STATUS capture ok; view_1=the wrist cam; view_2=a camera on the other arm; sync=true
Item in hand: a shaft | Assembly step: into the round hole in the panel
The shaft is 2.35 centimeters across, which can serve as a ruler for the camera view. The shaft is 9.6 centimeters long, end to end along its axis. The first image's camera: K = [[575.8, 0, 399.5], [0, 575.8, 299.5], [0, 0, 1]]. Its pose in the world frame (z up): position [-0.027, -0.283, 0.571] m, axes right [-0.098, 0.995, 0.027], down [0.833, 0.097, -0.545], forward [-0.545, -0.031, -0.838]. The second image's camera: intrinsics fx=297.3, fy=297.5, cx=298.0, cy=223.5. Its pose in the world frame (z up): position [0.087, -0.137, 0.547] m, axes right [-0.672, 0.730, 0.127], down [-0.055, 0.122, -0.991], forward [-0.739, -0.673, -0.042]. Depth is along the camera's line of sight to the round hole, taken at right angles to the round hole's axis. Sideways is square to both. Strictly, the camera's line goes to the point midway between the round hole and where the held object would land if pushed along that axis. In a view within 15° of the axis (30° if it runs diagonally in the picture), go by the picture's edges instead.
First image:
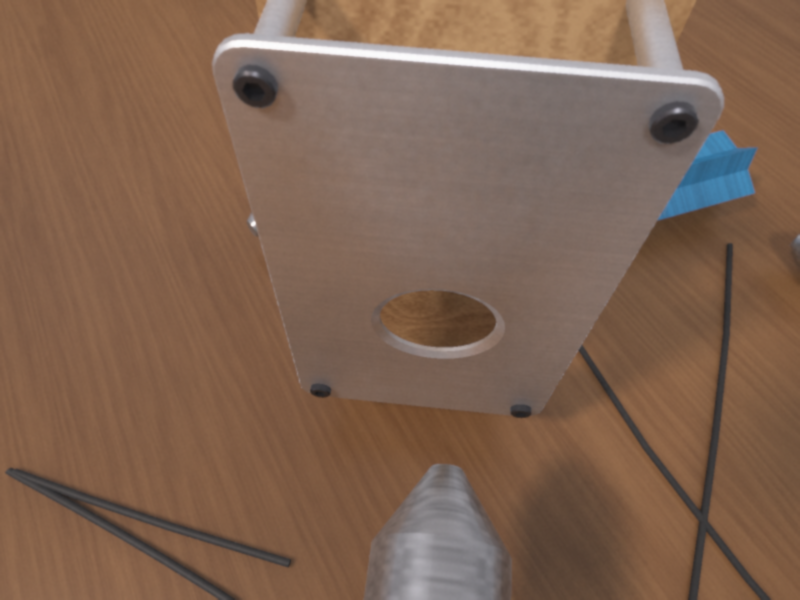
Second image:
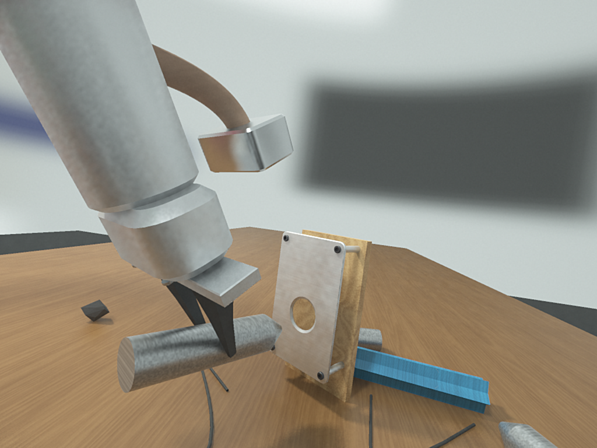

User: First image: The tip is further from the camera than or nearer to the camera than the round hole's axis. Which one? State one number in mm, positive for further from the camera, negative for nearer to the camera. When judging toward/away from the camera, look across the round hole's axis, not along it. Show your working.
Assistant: The first image: tip at [446, 469], round hole at [437, 327]
The second image: tip at [279, 328], round hole at [302, 314]
Let g be the gap along the axis, d the offset away from the first image's camera, and s the offset to the right in the first image
s ≈ 3.5 mm
In the first image it looks 25.8 mm out along the axis: 0.86 g + 0.51 d - 0.01 s = 25.8
In the second image it looks 5.3 mm across the axis (down is positive): 0.91 d + 0.42 s = 5.3
Solving: g = 27.5 mm, d = 4.2 mm
Answer: 4.2
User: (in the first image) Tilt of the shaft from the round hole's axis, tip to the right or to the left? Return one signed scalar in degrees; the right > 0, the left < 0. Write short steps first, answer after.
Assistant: Tip at [446, 469]
10 mm back along its center line: [442, 526]
If it were straight, that would be at [443, 527]
The difference has a component of 1.1 px to the left
At about 5.81 px/mm, that's 1.1 / 5.81 = 0.2 mm
Its tail end leans asin(0.2 / 10) = 1° that way, so its tip points to the right
Answer: 1
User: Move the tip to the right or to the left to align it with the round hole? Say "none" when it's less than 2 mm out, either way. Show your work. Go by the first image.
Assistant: Tip at [446, 469], round hole at [437, 327]
Gap along the axis ≈ 27.6 mm
Pushed straight in, it lands at [453, 338]
Its miss has a component of 17.2 px to the right
Scale that way ≈ 4.87 px/mm
Offset = 17.2 / 4.87 = 3.5 mm
Answer: Left
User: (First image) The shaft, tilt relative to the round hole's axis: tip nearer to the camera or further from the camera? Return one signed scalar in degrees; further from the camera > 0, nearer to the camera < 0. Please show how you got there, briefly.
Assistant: If it were straight, the shaft would be seen about 73° from end-on
It's seen about 71° from end-on
Its tail end leans 73 - 71 = 2° nearer to the camera, so its tip points further from the camera
Answer: 2
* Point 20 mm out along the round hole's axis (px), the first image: [430, 420]
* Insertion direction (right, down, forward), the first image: [0.10, -0.83, 0.54]
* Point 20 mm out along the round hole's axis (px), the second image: [283, 319]
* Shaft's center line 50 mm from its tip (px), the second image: [214, 343]
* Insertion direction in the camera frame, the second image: [0.67, 0.06, 0.74]
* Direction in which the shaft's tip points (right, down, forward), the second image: [0.68, 0.09, 0.73]
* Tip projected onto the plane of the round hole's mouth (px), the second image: [305, 321]
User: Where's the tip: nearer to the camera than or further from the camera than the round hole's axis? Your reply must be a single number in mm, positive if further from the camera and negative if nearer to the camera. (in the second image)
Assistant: -1.3
